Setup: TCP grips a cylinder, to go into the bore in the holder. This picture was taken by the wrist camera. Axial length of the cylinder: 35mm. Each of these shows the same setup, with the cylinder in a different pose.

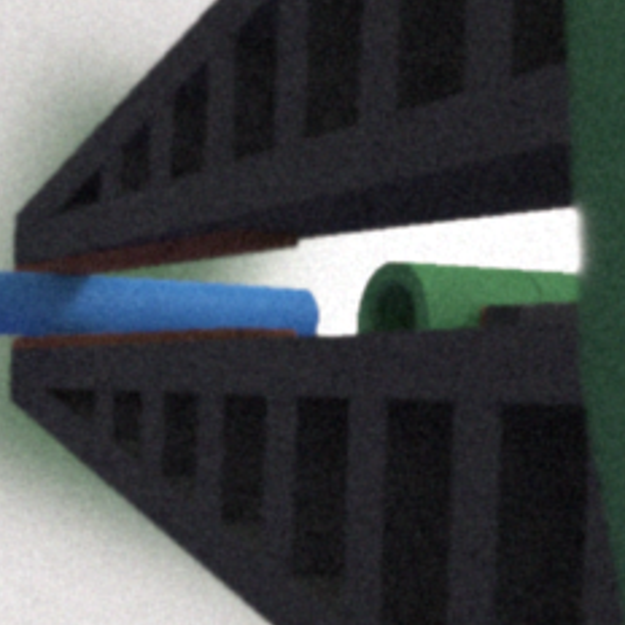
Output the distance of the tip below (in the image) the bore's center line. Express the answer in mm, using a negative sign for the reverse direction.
0.0
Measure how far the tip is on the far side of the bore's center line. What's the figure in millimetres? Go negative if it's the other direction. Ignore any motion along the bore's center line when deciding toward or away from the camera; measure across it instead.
2.9
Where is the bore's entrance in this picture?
(390, 322)
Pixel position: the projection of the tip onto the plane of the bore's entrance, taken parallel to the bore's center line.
(370, 321)

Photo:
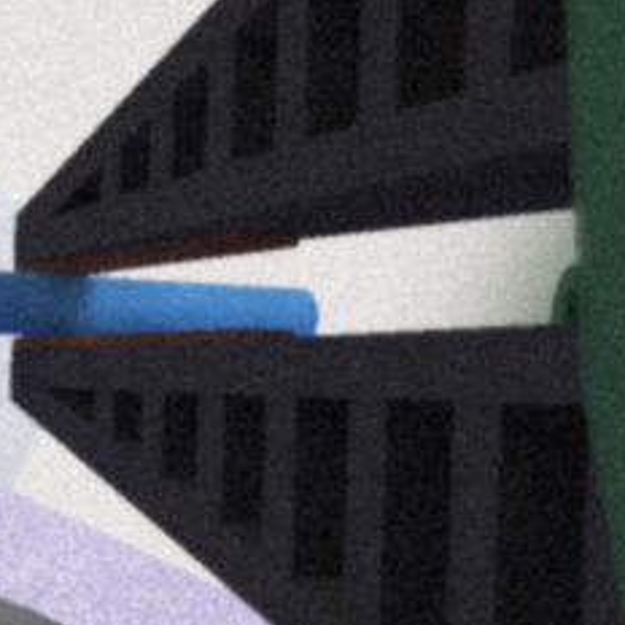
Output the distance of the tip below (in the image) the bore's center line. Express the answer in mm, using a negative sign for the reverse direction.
0.2
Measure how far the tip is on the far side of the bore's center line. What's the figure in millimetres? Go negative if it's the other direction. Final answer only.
2.6
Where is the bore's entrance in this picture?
(573, 325)
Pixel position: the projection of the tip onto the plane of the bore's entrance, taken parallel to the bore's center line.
(561, 328)

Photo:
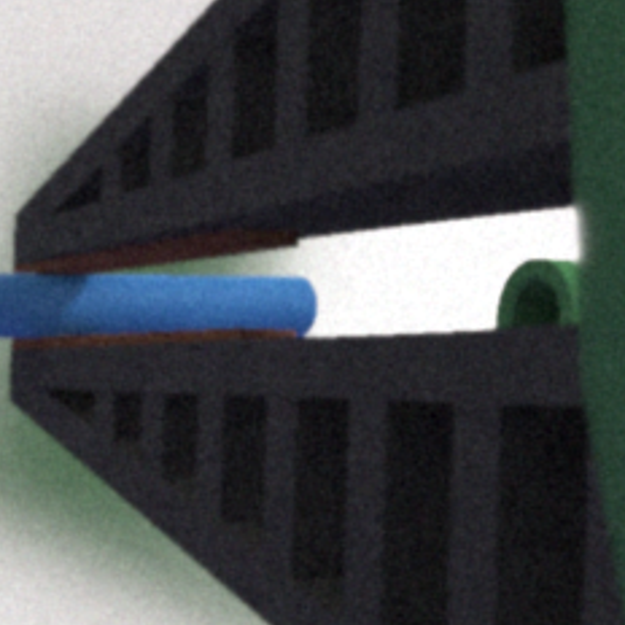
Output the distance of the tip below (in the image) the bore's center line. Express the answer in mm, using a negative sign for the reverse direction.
0.2
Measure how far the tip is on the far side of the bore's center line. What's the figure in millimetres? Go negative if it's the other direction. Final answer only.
0.1
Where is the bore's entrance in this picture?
(532, 316)
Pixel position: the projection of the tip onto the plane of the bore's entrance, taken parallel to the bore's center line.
(531, 318)

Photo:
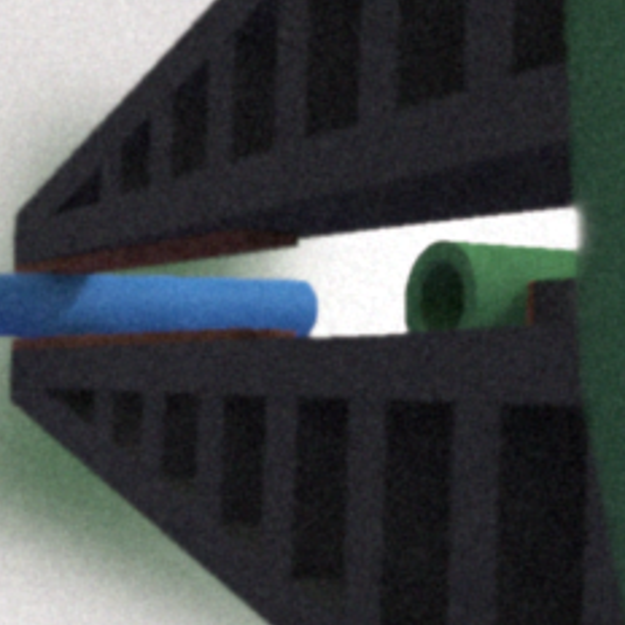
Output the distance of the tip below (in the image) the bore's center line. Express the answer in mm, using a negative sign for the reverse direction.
1.3
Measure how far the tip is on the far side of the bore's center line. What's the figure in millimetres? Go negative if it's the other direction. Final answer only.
2.2
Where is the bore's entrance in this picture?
(438, 301)
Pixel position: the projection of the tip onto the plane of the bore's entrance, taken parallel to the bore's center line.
(421, 315)

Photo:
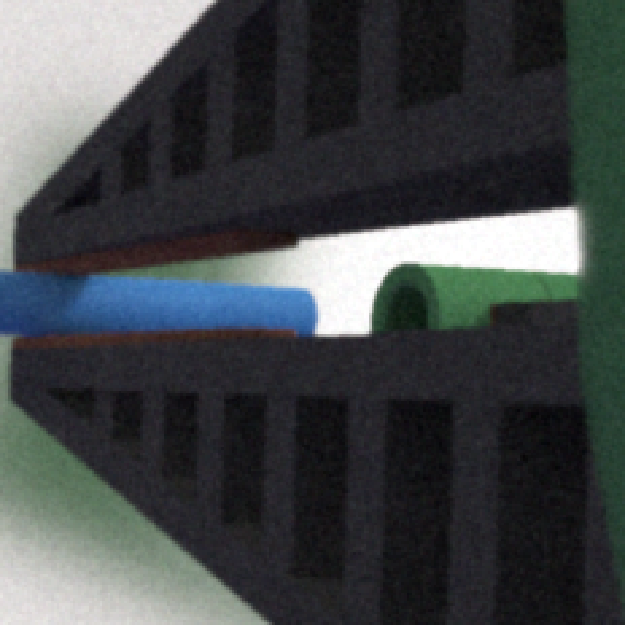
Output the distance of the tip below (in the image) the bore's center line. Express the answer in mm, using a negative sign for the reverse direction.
0.0
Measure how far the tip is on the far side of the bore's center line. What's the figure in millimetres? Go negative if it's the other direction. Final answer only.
0.0
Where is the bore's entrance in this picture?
(403, 322)
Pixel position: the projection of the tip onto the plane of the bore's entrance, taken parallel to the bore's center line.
(403, 322)
